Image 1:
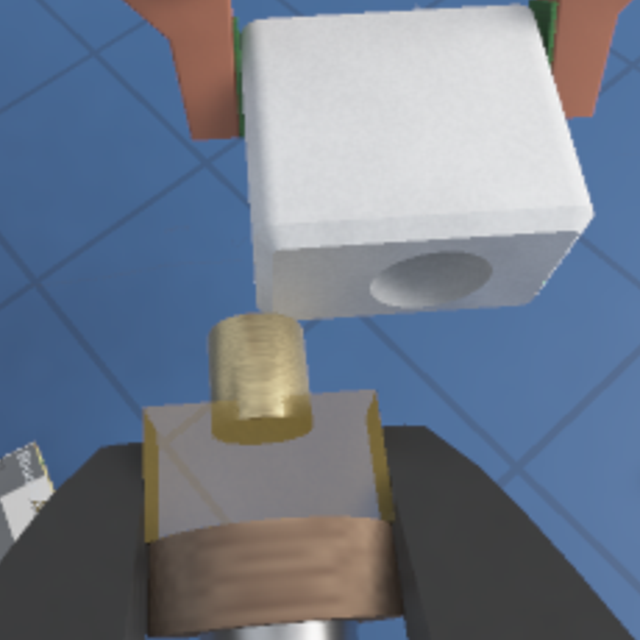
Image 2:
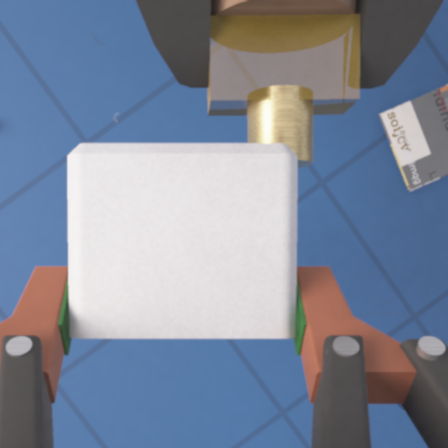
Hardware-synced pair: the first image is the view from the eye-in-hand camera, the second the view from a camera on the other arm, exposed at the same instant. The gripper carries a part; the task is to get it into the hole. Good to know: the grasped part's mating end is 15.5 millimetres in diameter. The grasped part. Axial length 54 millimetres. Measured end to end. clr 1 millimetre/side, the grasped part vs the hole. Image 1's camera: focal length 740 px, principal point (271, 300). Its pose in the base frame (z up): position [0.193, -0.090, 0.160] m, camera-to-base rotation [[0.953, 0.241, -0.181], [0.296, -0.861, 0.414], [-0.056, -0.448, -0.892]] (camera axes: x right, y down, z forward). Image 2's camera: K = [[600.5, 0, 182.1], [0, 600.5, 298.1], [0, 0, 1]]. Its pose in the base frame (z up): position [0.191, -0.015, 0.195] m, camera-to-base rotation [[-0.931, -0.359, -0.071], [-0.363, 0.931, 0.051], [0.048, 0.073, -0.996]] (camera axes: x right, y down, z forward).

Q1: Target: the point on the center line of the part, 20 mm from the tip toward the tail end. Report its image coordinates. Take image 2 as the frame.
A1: (280, 79)
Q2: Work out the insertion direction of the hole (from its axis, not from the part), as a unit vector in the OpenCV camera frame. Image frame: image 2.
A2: [0.00, 1.00, 0.05]
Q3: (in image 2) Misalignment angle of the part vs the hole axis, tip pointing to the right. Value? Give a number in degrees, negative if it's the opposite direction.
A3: 1
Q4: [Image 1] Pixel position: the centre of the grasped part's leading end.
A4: (255, 331)
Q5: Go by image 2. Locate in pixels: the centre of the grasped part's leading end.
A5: (280, 164)
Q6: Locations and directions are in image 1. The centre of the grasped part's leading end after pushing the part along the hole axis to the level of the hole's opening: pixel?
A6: (254, 330)
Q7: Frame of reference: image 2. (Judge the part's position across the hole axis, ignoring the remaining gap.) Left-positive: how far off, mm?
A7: -24.9 mm
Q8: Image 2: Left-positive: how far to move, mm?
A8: 24.9 mm
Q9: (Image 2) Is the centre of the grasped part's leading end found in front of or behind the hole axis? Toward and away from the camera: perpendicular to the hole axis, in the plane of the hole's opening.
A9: Behind
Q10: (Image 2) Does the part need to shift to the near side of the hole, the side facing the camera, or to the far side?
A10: near
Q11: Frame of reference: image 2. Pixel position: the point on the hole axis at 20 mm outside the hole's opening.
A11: (170, 60)
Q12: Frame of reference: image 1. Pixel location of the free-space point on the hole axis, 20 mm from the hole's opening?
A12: (454, 414)
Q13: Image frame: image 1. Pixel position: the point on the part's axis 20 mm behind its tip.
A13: (264, 454)
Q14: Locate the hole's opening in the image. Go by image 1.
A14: (430, 281)
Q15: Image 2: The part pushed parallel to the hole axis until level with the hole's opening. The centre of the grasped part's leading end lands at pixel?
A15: (280, 165)
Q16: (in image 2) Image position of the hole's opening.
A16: (170, 155)
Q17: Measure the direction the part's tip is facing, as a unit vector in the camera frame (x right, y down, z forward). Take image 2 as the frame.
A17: [0.01, 1.00, 0.05]
